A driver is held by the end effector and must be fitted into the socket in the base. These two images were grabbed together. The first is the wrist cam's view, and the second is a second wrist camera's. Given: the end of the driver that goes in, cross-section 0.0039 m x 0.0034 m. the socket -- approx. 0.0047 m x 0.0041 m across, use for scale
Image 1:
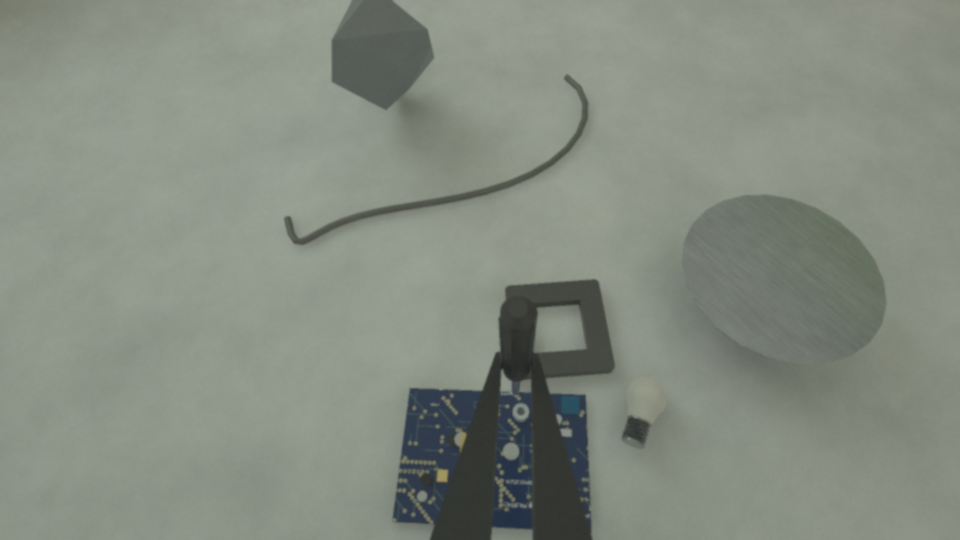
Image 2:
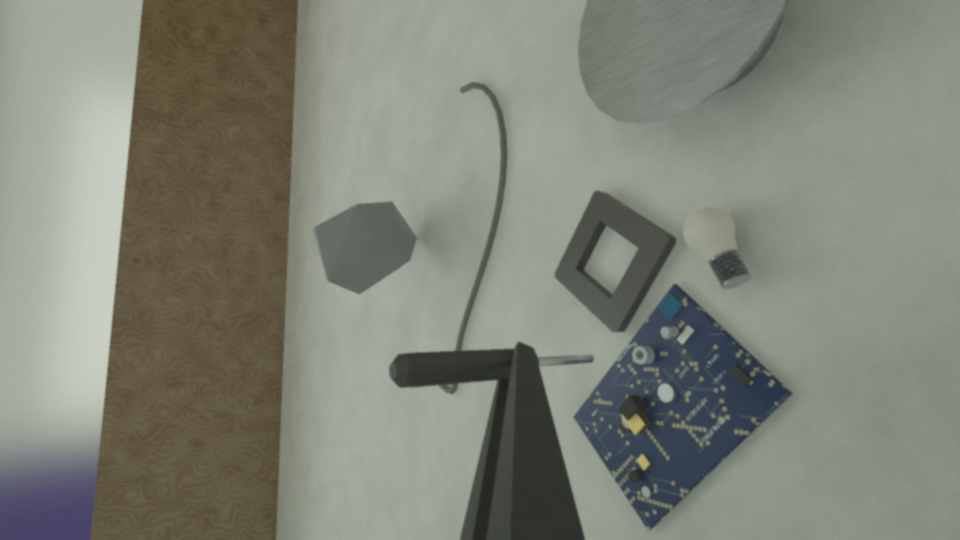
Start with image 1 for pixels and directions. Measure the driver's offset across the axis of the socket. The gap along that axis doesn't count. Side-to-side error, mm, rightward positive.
-2.9 mm
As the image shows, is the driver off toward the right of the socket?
No
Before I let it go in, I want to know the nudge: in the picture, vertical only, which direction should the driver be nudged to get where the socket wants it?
Down
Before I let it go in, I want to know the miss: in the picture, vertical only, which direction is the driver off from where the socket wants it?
Up
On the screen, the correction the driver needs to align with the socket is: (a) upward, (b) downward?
(b) downward
